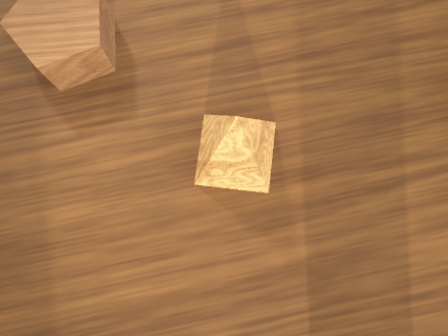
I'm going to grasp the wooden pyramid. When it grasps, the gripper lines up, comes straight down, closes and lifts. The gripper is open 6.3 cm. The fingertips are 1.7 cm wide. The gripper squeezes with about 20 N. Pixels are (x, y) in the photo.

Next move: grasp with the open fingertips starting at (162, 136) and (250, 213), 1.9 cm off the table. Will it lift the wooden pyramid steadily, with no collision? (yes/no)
no
